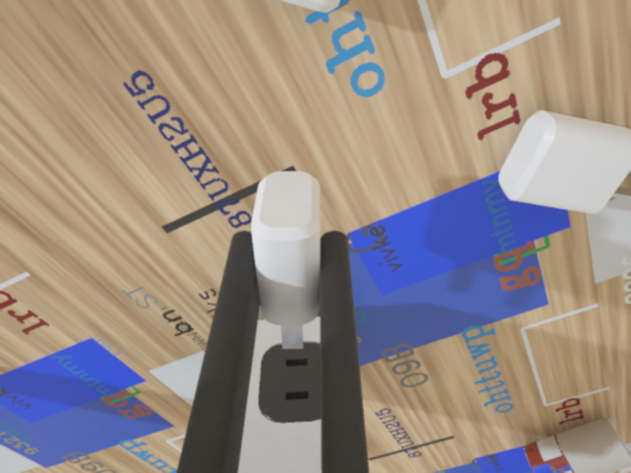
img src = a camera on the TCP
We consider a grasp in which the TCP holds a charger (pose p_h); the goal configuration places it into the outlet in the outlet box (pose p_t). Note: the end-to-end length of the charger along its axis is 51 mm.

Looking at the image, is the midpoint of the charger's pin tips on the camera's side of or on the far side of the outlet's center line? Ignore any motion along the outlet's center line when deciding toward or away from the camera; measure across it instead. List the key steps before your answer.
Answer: Tip at x=293, y=331, outlet at x=296, y=378
Gap along the axis ≈ 17.1 mm
Pushed straight in, it lands at x=297, y=364
Its miss has a component of 14.2 px away from the camera
Scale that way ≈ 2.51 px/mm
Offset = 14.2 / 2.51 = 5.7 mm
Answer: far side
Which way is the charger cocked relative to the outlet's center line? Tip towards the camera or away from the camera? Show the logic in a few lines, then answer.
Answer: Tip at x=293, y=331
50 mm back along its center line: x=287, y=201
If it were straight, that would be at x=279, y=198
The difference has a component of 3.3 px towards the camera
At about 2.16 px/mm, that's 3.3 / 2.16 = 1.5 mm
Its back end leans asin(1.5 / 50) = 2° that way, so its tip points away from the camera
Answer: away
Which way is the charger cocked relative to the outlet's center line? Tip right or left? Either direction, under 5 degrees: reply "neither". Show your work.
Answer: Tip at x=293, y=331
50 mm back along its center line: x=287, y=201
If it were straight, that would be at x=279, y=198
The difference has a component of 7.6 px right
At about 4.03 px/mm, that's 7.6 / 4.03 = 1.9 mm
Its back end leans asin(1.9 / 50) = 2° that way, so its tip points left
Answer: neither
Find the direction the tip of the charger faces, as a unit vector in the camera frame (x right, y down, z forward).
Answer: [0.00, 0.78, 0.63]
